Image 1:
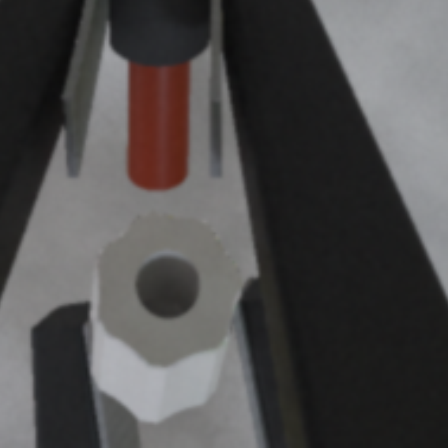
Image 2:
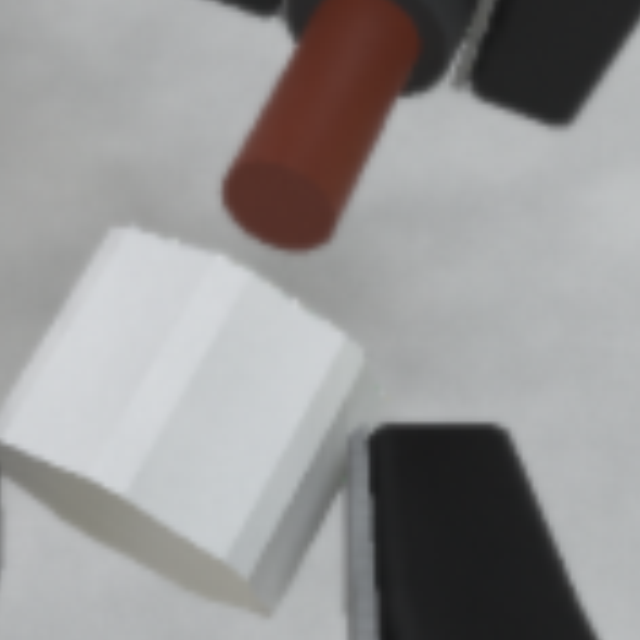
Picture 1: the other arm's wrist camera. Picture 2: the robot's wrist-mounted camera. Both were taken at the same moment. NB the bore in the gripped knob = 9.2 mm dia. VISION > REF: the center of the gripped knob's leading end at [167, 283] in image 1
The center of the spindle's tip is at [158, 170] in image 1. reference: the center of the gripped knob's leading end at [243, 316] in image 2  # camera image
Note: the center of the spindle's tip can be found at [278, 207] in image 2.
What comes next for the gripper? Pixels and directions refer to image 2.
Tilt the gripped knob's tail end 3° right and 22° toward the camera, pivoting on its leading end. Move the gripped knob 1 mm left and 5 mm away from the camera. Then guide it straight on.

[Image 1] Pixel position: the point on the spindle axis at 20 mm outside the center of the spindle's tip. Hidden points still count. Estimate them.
[156, 291]

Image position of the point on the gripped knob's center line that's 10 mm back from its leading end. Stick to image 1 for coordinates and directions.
[161, 319]

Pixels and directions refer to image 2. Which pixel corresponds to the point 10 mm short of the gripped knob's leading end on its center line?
[167, 450]

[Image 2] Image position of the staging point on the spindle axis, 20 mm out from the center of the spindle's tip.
[171, 416]

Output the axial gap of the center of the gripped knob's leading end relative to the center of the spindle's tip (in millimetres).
14

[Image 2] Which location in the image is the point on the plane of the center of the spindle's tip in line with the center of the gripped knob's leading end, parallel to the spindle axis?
[315, 172]

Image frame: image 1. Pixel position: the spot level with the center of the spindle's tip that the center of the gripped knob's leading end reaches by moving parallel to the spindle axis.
[169, 194]

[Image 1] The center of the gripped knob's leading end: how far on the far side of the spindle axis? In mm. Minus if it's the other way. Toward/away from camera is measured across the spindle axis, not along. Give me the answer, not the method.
-5

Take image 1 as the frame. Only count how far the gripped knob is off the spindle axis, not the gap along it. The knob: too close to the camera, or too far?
Too close

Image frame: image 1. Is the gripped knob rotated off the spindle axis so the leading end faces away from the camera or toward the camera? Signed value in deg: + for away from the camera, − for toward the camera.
-22

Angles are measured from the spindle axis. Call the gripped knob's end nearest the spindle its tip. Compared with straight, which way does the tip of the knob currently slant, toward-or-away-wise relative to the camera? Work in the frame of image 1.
Toward the camera
